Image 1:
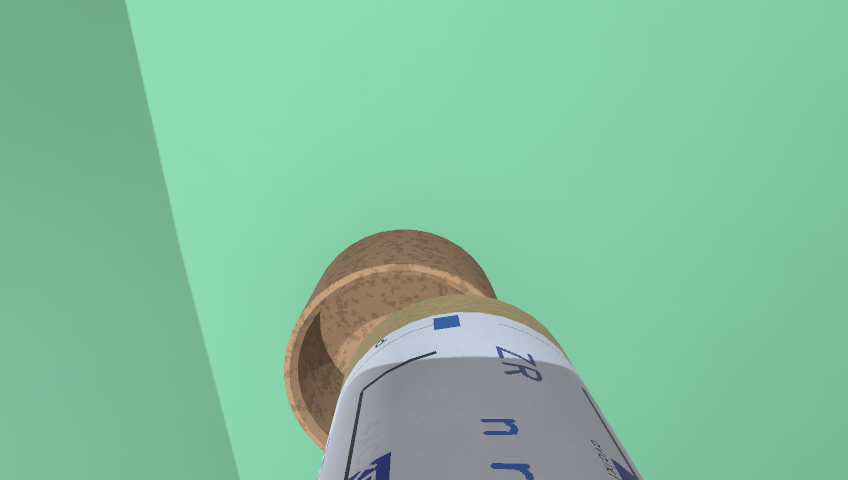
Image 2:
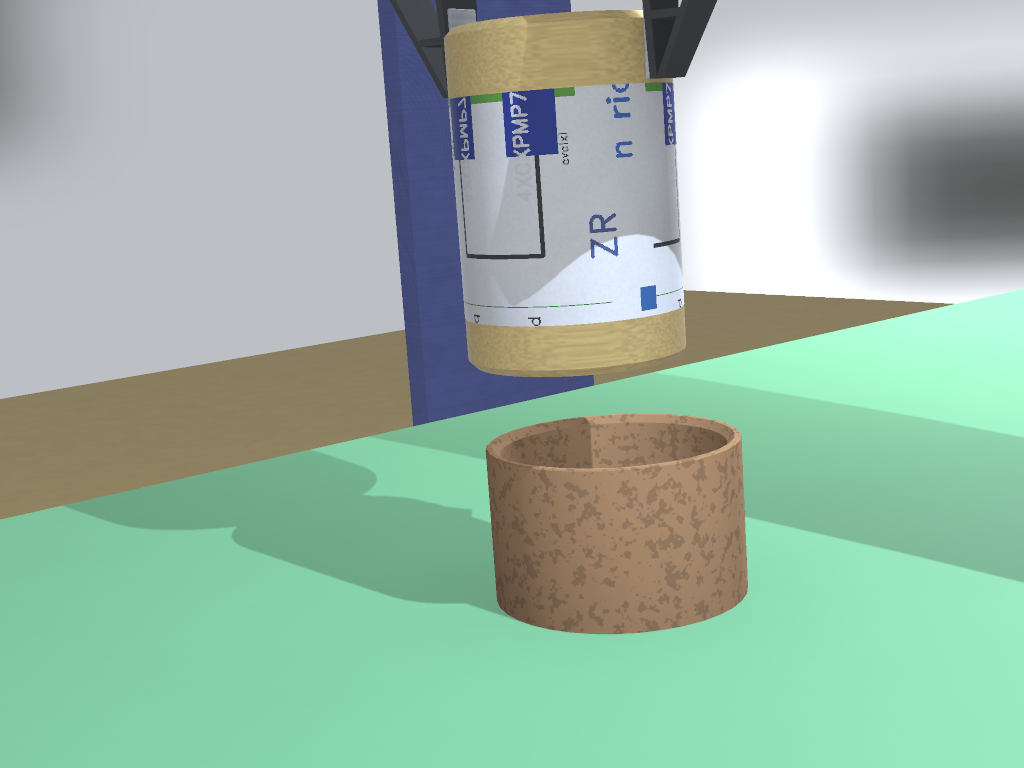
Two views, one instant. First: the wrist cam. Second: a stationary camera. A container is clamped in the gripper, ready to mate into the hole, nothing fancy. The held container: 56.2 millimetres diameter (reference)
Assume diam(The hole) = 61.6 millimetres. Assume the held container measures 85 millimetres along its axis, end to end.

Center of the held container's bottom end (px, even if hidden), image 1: (457, 400)
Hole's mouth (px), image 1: (402, 377)
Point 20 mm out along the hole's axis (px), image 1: (400, 416)
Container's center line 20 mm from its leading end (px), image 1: (465, 452)
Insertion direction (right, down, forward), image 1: [-0.02, -0.24, 0.97]
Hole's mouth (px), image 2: (612, 439)
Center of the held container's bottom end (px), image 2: (577, 358)
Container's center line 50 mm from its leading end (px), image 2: (564, 163)
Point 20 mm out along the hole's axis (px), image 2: (608, 366)
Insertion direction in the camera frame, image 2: [0.07, 0.98, 0.17]
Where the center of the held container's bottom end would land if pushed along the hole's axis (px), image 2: (583, 452)
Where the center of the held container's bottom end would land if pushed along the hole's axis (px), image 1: (450, 354)
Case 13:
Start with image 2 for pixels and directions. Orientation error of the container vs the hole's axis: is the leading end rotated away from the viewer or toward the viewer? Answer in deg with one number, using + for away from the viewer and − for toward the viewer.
0
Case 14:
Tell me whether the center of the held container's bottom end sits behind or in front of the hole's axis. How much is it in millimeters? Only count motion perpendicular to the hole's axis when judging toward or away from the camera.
In front, 14 mm
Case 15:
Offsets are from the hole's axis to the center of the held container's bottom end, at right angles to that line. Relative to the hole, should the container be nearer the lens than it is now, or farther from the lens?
Farther
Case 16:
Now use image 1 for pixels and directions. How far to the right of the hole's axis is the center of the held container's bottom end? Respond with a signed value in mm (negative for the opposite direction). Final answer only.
+14
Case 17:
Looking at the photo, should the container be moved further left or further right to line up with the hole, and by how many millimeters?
Further left, 14 mm
